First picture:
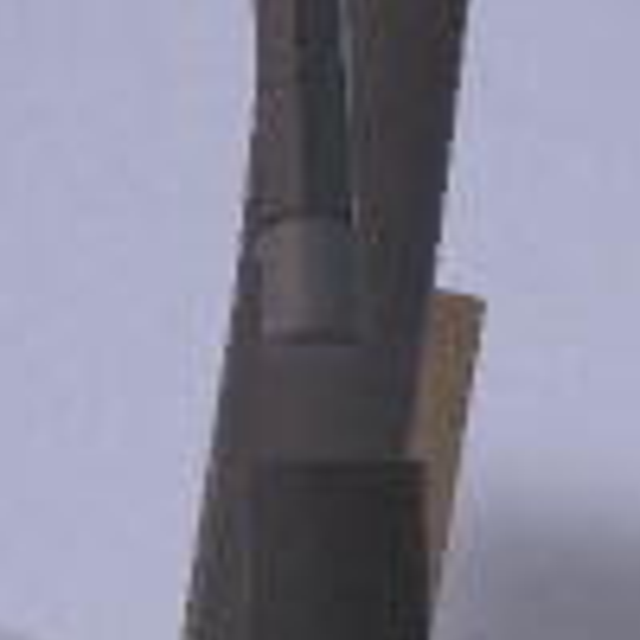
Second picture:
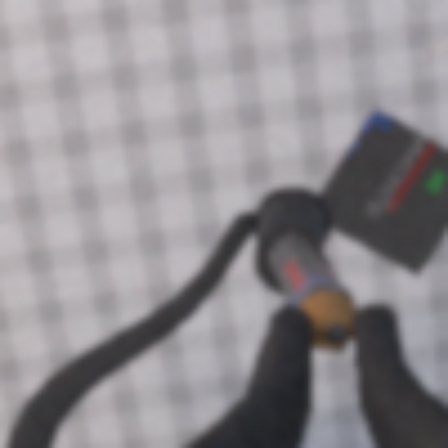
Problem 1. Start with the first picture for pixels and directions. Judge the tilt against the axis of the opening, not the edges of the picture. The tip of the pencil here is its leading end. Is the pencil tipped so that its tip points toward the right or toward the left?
Its tip points toward the right.
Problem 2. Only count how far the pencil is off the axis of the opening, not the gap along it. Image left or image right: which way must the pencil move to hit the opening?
Image right
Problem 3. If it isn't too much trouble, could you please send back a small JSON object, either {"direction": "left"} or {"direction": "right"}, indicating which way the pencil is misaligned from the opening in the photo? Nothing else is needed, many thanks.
{"direction": "left"}
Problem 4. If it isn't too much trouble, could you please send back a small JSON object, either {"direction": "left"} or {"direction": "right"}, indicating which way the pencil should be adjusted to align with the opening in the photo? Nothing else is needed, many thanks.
{"direction": "right"}
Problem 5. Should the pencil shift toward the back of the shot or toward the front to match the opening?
Toward the front
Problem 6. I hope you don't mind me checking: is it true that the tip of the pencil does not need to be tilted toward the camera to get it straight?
Yes
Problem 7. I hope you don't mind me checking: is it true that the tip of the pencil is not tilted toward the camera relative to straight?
No
